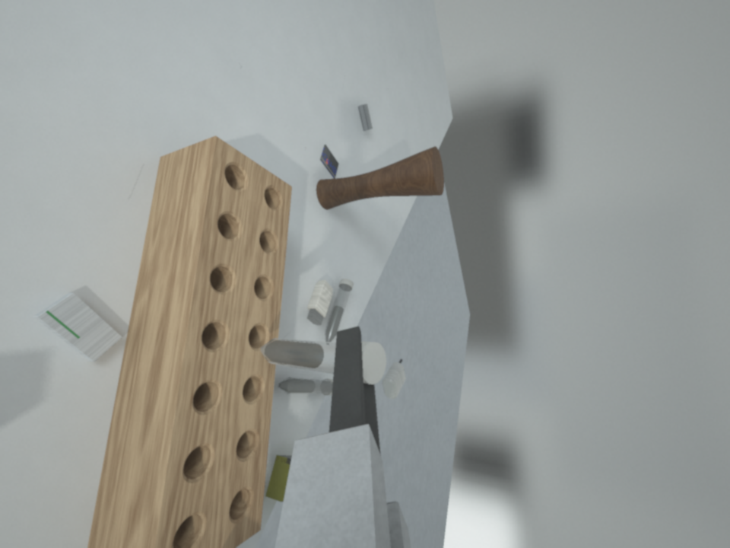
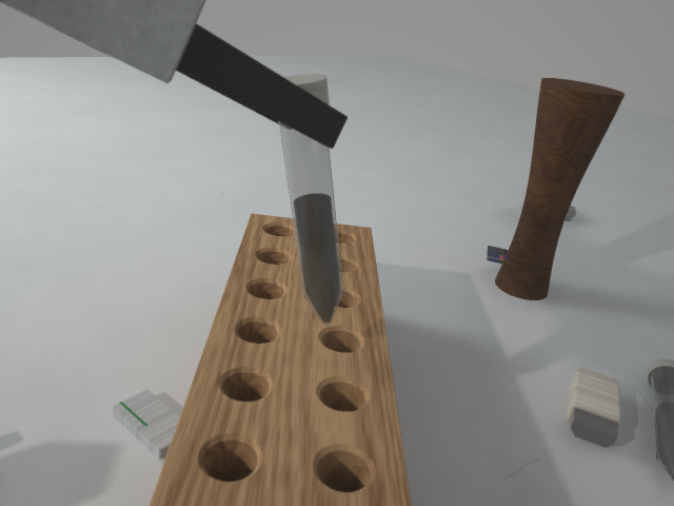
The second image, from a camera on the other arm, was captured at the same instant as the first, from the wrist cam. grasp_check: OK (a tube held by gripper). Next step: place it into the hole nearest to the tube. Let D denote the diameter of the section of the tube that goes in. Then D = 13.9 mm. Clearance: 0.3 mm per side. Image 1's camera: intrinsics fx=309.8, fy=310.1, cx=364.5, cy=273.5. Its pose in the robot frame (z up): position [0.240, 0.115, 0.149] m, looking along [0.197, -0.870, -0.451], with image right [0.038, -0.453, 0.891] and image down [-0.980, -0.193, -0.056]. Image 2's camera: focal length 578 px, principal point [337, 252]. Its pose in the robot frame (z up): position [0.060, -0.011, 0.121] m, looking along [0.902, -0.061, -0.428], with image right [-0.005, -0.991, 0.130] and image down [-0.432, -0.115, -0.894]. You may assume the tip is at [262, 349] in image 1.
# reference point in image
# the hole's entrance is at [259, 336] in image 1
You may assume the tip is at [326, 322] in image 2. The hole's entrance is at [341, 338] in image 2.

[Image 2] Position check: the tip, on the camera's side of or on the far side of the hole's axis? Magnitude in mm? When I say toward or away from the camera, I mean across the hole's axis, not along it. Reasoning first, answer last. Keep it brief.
Image 2: tip at [326, 322], hole at [341, 338]
Image 1: tip at [262, 349], hole at [259, 336]
Let g be the gap along the axis, d the offset away from image 2's camera, and s the offset to the right in image 2
s ≈ -6.1 mm
In image 2 it looks 4.7 mm out along the axis: 0.83 g + 0.55 d + 0.01 s = 4.7
In image 1 it looks 7.1 mm across the axis (down is positive): -1.0 d + 0.07 s = 7.1
Solving: g = 10.7 mm, d = -7.5 mm
=> camera's side, 7.5 mm

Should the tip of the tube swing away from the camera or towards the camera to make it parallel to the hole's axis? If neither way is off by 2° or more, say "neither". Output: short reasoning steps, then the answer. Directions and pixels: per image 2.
If it were straight, the tube would be seen about 58° from end-on
It's seen about 57° from end-on
Its back end leans 58 - 57 = 1° towards the camera, so its tip points away from the camera
=> neither

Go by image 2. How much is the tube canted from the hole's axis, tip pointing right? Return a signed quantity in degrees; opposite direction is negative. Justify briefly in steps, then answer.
Tip at [326, 322]
50 mm back along its center line: [310, 186]
If it were straight, that would be at [346, 186]
The difference has a component of 35.7 px left
At about 3.23 px/mm, that's 35.7 / 3.23 = 11.1 mm
Its back end leans asin(11.1 / 50) = 13° that way, so its tip points right
=> 13
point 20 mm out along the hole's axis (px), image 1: [284, 337]
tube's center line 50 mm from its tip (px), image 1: [321, 356]
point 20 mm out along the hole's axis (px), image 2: [349, 291]
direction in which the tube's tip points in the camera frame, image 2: [0.09, 0.89, 0.44]
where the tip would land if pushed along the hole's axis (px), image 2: [323, 347]
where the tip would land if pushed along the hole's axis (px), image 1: [249, 348]

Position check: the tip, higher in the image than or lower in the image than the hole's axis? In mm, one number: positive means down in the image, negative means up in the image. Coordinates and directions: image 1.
7.2

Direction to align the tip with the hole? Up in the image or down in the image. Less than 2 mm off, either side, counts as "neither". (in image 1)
up
